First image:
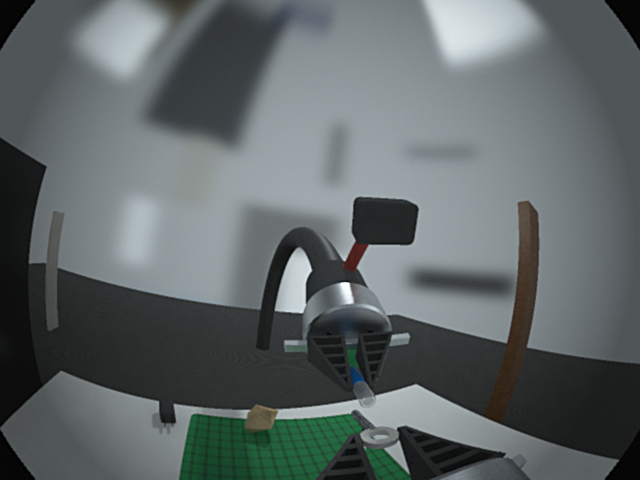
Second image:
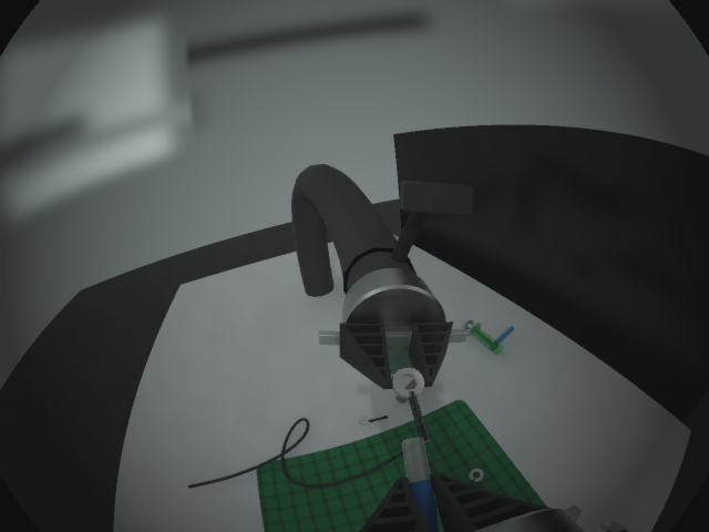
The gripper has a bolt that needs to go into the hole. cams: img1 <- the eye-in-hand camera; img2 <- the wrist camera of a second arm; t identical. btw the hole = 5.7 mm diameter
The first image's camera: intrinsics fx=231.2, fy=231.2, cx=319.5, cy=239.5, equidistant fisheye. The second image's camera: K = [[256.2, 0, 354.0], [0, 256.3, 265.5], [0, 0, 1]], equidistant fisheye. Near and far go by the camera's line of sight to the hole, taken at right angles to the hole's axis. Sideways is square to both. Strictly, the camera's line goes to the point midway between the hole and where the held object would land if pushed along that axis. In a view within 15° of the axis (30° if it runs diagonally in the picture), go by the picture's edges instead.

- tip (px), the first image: [354, 413]
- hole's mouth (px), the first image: [368, 401]
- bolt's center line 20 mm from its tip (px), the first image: [367, 425]
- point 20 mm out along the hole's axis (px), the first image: [378, 418]
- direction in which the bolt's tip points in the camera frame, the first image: [-0.19, 0.33, 0.92]
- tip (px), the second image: [425, 442]
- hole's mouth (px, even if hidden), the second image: [412, 440]
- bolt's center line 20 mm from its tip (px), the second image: [415, 407]
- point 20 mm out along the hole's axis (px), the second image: [406, 404]
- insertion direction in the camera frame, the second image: [0.03, 0.51, -0.86]
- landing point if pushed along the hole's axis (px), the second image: [425, 443]
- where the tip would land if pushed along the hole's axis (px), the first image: [354, 412]
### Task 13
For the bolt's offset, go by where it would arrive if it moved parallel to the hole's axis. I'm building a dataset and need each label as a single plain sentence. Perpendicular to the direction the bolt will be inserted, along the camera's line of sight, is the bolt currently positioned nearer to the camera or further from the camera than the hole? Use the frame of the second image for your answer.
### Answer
It is positioned further from the camera.
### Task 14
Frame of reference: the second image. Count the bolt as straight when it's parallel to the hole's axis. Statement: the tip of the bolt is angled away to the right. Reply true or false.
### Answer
true
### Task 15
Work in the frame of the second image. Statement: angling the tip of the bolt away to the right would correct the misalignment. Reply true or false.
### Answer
false
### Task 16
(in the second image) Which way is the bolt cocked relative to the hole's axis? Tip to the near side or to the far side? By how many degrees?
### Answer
10 degrees to the far side
